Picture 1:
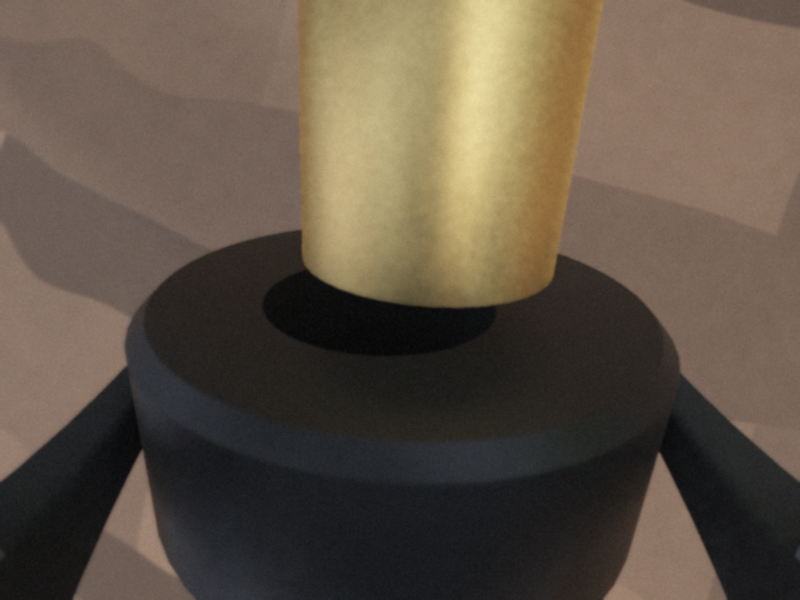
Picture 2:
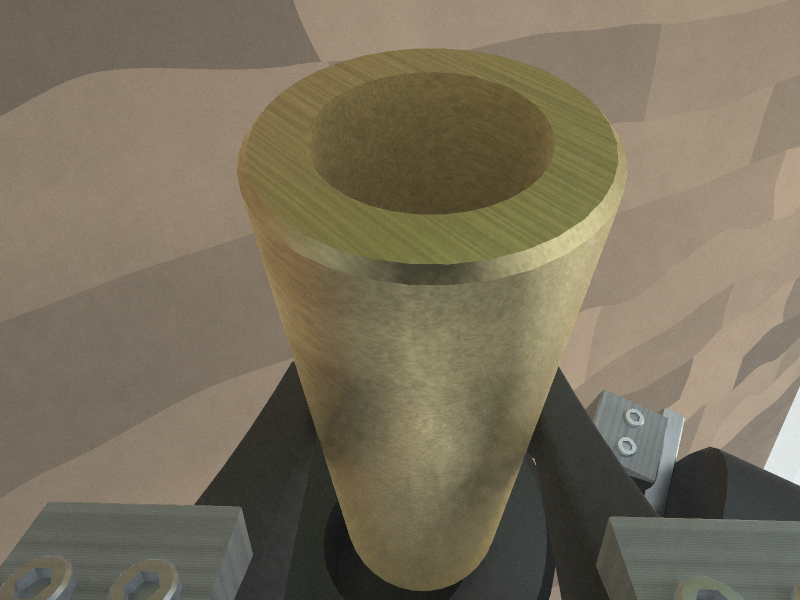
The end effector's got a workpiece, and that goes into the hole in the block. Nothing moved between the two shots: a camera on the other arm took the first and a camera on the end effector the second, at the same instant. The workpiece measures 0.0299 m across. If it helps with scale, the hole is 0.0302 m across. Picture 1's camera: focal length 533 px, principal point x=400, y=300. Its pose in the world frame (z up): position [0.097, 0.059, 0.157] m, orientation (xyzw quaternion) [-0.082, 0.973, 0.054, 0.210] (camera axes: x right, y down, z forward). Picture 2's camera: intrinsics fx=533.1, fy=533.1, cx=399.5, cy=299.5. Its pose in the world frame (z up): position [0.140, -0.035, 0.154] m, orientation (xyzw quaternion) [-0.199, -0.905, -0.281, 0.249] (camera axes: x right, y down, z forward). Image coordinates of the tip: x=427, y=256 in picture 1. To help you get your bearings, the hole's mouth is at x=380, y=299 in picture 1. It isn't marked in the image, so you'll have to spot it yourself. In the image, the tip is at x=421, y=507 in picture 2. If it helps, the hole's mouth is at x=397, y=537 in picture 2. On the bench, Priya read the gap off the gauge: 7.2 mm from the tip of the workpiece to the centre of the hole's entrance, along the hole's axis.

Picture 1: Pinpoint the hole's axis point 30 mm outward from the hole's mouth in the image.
x=389, y=46
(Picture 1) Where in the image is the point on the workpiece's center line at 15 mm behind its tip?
x=437, y=127
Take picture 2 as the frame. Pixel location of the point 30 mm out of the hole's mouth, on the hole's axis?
x=390, y=483
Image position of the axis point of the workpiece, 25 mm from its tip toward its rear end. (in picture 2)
x=422, y=455
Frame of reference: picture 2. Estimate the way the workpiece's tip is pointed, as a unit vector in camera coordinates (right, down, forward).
[0.02, 0.64, 0.77]
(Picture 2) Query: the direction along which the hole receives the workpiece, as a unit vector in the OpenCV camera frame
[0.03, 0.63, 0.77]
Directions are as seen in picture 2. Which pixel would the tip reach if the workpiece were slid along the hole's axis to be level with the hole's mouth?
x=421, y=518
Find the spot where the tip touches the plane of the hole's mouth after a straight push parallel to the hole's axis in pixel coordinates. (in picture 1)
x=423, y=309
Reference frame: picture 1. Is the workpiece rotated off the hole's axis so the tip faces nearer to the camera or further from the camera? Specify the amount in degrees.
0°
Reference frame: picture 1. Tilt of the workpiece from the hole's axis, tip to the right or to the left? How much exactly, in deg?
1° left
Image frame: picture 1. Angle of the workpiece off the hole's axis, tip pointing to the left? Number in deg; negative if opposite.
1
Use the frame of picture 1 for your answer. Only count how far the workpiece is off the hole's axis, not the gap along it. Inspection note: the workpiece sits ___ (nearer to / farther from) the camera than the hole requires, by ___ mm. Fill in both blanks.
Nearer to, 2.7 mm
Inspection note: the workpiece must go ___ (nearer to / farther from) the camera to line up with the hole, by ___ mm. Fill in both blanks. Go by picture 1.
Farther from, 2.7 mm
